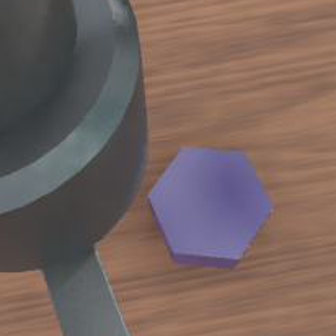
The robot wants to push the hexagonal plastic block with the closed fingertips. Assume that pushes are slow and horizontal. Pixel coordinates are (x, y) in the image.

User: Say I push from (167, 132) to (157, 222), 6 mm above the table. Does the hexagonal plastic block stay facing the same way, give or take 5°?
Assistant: No.
